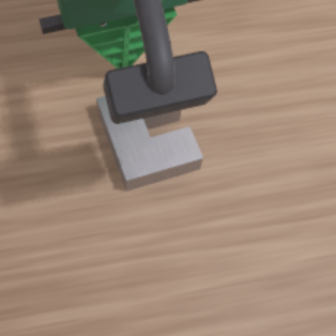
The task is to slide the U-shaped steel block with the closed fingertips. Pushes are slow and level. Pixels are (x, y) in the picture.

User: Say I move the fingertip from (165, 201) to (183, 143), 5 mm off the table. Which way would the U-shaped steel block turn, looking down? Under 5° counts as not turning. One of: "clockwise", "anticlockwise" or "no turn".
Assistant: anticlockwise

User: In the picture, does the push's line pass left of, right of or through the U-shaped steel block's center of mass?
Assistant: Right of it

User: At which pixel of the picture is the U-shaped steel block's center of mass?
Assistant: (145, 134)

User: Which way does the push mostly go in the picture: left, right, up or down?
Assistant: up
